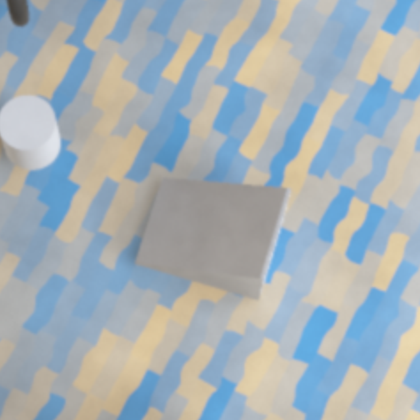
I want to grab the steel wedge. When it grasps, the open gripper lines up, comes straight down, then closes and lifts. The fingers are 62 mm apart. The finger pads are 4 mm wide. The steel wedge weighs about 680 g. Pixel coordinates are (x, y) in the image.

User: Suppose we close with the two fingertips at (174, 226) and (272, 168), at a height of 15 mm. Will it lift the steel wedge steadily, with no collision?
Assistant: No.
